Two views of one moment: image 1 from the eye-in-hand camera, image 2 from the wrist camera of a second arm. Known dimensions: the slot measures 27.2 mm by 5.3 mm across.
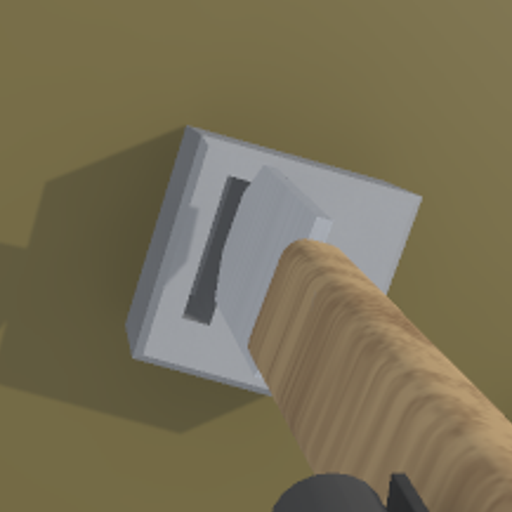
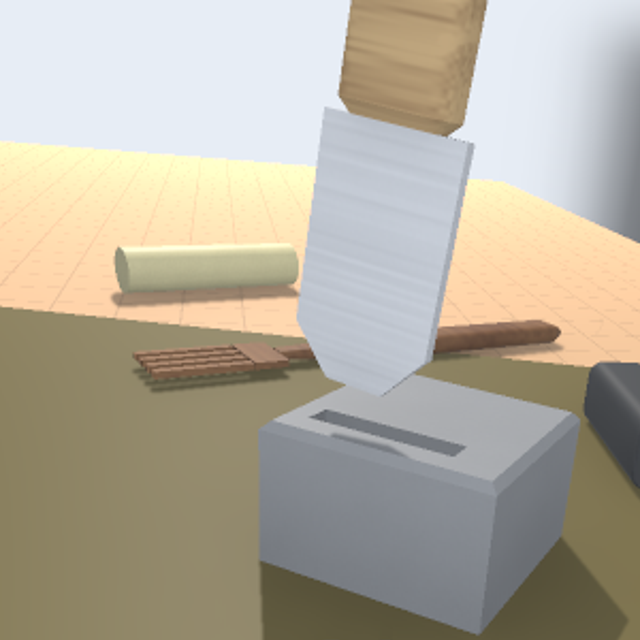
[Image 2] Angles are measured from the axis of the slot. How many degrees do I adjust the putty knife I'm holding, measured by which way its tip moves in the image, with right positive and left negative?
7°

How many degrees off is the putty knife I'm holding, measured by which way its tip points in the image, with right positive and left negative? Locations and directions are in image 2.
-7°

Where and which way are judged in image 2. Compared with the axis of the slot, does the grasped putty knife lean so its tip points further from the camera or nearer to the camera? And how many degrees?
1 degree nearer

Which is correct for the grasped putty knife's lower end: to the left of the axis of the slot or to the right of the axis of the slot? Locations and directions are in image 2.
Left

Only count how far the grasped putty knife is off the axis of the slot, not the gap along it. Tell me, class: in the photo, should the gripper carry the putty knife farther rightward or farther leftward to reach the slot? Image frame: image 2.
It should carry it farther rightward.

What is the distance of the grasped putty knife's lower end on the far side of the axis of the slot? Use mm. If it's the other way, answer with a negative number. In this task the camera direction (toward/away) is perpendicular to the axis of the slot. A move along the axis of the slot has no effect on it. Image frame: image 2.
+3.3
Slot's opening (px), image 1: (218, 251)
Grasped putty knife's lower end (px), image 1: (236, 223)
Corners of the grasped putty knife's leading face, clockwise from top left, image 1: (243, 193), (249, 195), (229, 251), (222, 250)
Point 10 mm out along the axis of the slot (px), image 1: (226, 262)
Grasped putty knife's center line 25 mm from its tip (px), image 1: (268, 266)
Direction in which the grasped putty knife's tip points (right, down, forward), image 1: [-0.01, -0.35, 0.94]
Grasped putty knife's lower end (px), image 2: (354, 386)
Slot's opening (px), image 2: (386, 431)
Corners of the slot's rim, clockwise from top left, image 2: (308, 417), (325, 409), (467, 446), (453, 456)
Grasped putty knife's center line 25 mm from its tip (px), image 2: (380, 232)
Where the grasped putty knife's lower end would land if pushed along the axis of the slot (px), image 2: (353, 422)
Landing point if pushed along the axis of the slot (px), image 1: (230, 217)

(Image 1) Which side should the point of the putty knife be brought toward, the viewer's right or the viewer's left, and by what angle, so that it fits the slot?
The viewer's right, 3°
